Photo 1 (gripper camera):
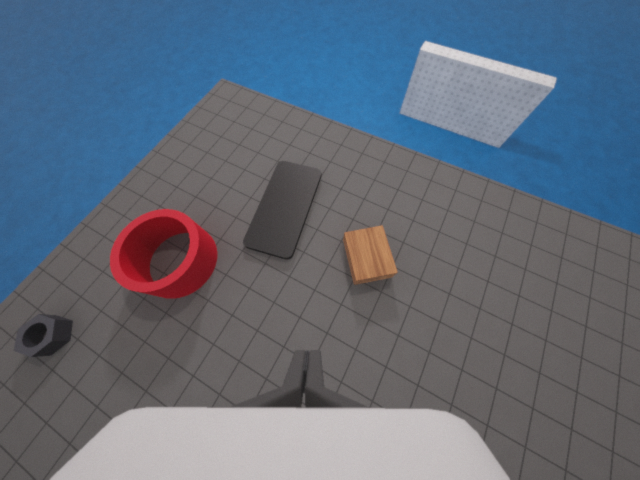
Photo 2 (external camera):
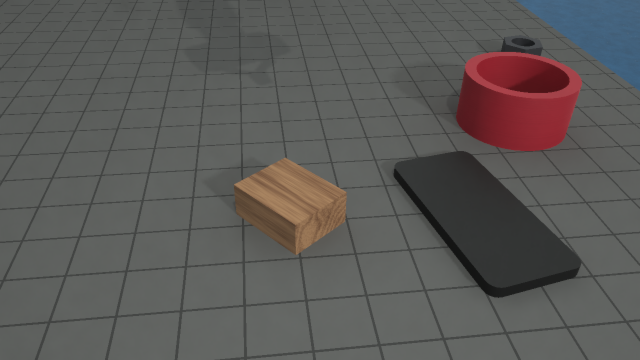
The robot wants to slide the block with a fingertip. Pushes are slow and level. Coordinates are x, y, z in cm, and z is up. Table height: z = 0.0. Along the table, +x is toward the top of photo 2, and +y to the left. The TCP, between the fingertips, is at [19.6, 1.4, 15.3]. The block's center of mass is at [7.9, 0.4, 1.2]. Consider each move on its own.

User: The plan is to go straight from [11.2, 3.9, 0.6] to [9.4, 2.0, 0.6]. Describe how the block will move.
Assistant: It slides along with almost no turn.

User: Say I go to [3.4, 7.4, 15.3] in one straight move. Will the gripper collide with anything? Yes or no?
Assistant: No

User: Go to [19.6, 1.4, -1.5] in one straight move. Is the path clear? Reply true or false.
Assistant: false
